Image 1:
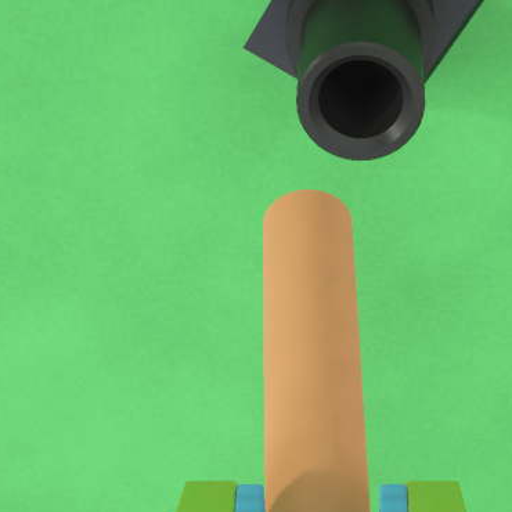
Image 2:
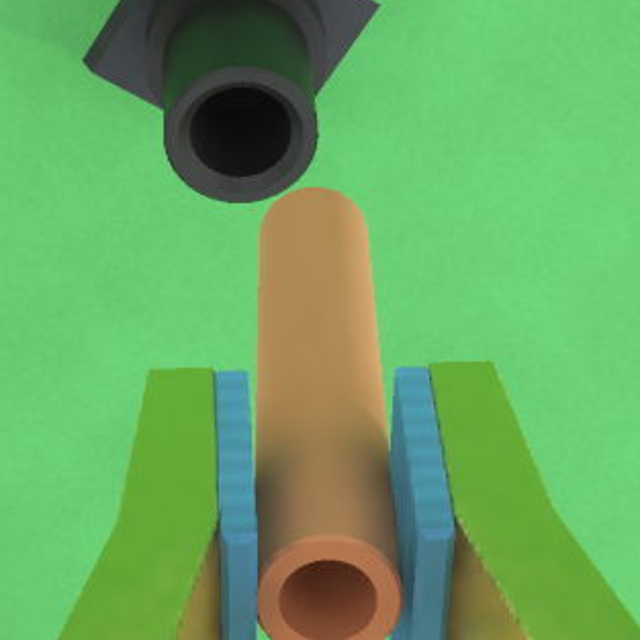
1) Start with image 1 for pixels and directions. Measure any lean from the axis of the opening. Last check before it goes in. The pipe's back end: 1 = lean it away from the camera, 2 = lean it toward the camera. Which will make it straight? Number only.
2

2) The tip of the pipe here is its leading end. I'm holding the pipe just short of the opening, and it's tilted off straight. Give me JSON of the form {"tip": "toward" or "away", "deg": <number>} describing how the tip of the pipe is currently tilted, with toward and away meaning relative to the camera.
{"tip": "toward", "deg": 9}

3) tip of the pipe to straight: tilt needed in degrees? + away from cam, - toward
+9°

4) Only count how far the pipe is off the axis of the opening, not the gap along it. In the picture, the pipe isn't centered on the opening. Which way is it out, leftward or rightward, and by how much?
Leftward, 6 mm

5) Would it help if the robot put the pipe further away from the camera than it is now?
No

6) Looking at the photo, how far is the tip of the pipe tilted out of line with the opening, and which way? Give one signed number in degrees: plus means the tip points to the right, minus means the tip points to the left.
-3°
